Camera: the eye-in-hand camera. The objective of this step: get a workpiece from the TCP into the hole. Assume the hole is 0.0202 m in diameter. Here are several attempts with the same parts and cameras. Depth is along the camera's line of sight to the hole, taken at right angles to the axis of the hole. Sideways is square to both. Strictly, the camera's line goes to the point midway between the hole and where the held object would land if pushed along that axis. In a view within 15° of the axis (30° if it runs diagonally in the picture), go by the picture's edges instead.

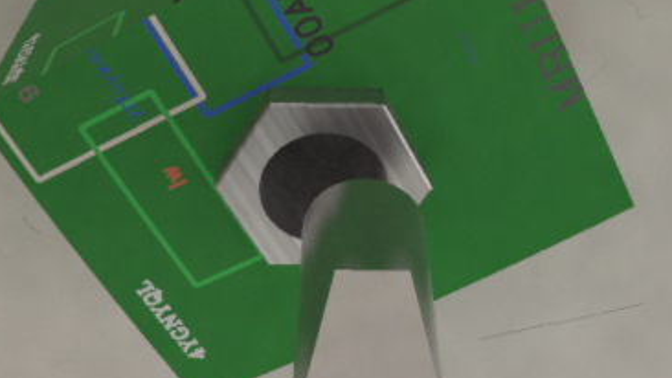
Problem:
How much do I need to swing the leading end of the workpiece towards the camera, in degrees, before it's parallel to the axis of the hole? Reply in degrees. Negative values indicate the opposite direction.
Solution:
0.5
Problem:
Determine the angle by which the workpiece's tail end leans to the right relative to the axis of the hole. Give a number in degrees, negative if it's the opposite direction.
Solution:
-3.7

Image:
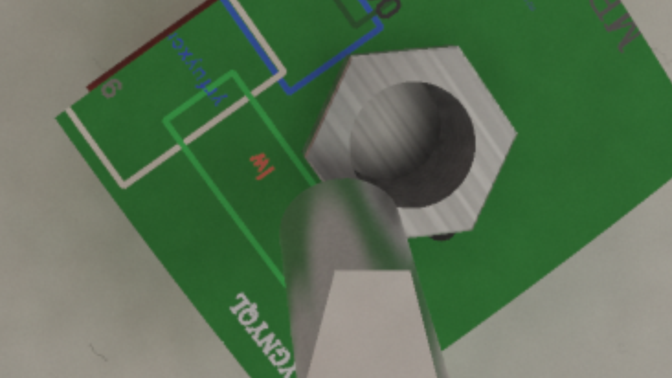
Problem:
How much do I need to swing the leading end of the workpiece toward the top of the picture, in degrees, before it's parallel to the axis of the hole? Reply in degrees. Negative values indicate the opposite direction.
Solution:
-21.6
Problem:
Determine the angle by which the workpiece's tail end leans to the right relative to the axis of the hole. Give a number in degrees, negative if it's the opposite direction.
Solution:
0.9

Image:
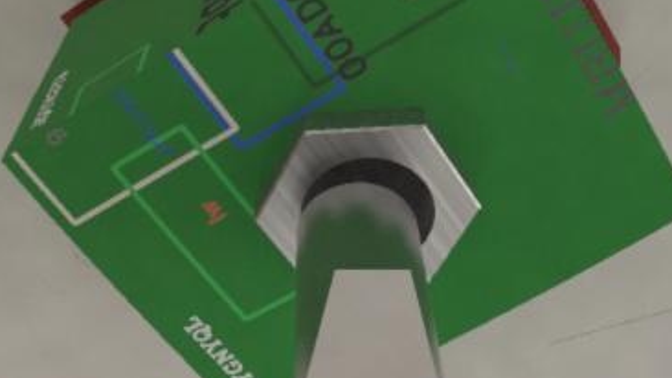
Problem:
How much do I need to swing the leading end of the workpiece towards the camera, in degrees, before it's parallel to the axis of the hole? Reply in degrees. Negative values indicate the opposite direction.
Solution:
1.5
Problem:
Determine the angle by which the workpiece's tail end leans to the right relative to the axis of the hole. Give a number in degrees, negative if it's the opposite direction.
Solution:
0.0

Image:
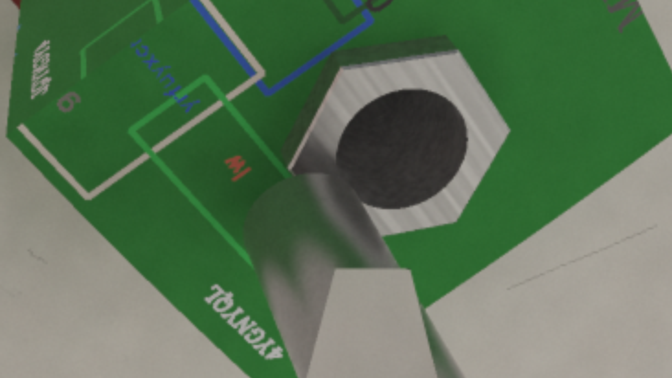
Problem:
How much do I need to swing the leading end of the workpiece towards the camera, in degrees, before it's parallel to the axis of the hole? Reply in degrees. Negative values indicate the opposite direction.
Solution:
-4.2
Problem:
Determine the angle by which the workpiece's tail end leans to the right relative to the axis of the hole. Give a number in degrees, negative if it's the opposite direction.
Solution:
2.4

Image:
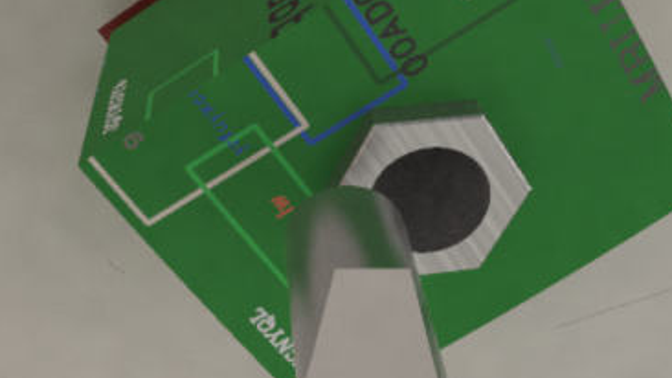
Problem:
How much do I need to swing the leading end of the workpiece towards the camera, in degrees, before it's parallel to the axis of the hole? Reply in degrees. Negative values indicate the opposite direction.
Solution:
1.4
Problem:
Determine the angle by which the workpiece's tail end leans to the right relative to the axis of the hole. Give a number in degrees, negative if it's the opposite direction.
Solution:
-0.5
